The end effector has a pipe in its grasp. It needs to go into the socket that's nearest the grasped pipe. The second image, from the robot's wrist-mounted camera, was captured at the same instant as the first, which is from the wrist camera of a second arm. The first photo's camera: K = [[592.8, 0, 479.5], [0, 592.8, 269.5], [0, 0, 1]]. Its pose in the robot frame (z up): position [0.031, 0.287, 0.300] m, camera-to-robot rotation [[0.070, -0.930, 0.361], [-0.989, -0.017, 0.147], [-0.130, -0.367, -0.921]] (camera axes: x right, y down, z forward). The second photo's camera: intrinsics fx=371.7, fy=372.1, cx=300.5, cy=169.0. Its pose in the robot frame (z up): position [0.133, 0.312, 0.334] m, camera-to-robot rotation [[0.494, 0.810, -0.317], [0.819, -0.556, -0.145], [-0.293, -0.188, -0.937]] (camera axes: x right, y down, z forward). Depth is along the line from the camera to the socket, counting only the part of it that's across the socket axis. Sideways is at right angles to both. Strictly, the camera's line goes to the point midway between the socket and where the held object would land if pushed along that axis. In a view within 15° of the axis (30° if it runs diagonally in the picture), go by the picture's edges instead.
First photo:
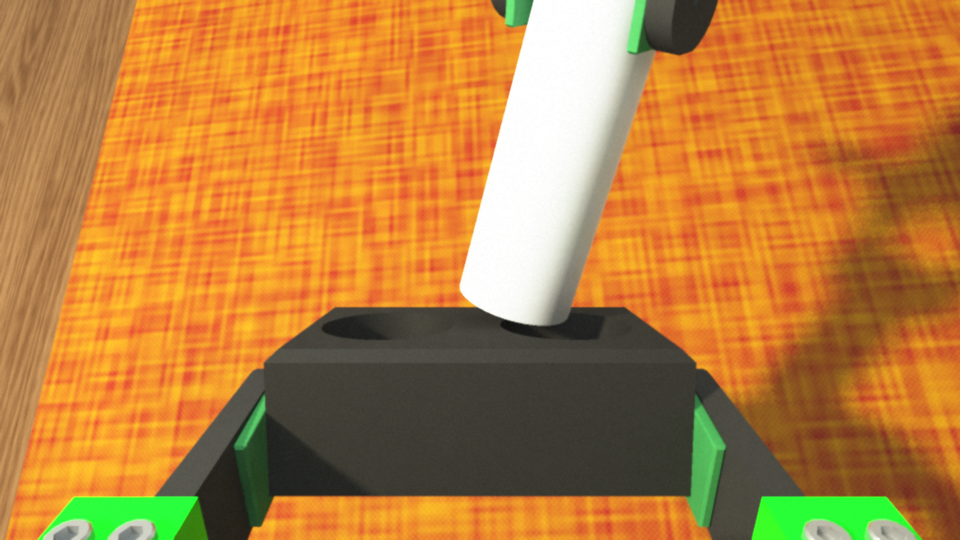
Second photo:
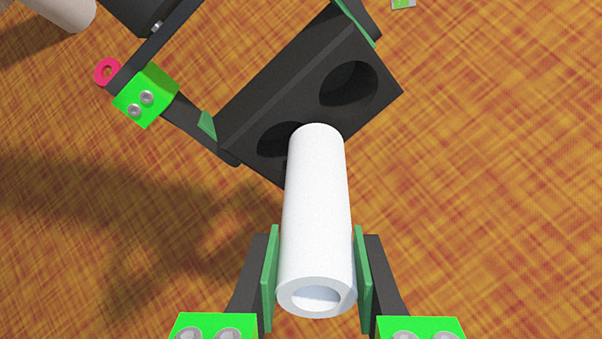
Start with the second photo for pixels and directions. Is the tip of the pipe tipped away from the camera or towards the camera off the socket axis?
Away

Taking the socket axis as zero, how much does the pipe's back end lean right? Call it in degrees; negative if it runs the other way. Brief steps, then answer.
Tip at (316,146)
50 mm back along its center line: (316,230)
If it were straight, that would be at (360,226)
The difference has a component of 41.7 px left
At about 2.77 px/mm, that's 41.7 / 2.77 = 15.1 mm
Its back end leans asin(15.1 / 50) = 18° that way, so its tip points right
So: -18

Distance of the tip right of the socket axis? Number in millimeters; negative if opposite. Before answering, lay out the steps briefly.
Tip at (316,146), socket at (286,146)
Gap along the axis ≈ 4.3 mm
Pushed straight in, it lands at (313,141)
Its miss has a component of 26.7 px right
Scale that way ≈ 2.15 px/mm
Offset = 26.7 / 2.15 = 12.4 mm
So: 12.4
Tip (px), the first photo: (514,298)
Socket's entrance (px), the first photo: (565,324)
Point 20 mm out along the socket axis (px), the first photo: (566,231)
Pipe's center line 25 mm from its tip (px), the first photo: (545,193)
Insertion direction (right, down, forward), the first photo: [0.00, 0.99, 0.12]
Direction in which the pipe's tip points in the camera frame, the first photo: [-0.25, 0.91, 0.32]
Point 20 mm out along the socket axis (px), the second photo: (298,174)
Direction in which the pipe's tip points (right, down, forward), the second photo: [0.03, -0.65, 0.76]
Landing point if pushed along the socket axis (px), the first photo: (514,317)

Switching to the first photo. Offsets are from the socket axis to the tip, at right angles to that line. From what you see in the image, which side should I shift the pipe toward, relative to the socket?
The right

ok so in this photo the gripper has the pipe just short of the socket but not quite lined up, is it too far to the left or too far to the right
too far to the left

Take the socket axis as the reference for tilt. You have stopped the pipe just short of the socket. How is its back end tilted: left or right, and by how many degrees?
Right, 15°

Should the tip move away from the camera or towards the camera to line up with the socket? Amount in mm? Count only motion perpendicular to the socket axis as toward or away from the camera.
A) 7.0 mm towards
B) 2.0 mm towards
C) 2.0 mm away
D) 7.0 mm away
A

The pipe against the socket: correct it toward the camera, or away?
toward the camera
